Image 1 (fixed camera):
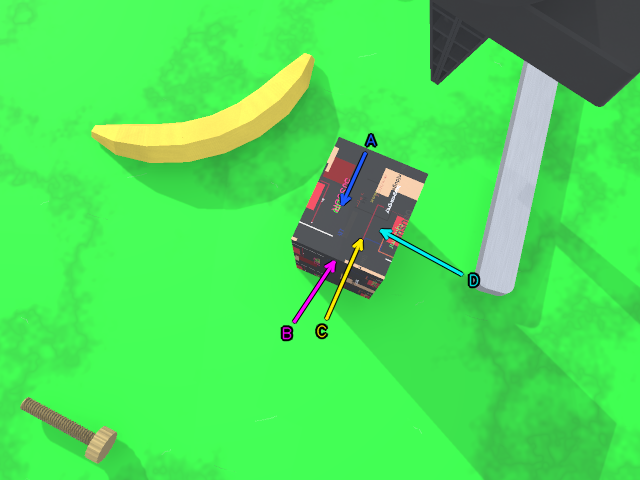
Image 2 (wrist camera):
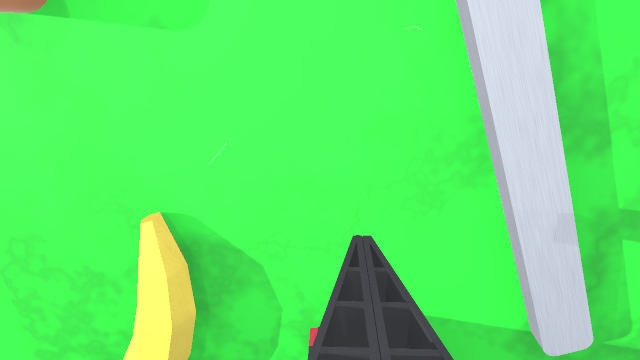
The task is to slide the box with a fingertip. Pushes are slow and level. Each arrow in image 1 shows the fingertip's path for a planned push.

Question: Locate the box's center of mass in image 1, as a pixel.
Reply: (355, 225)
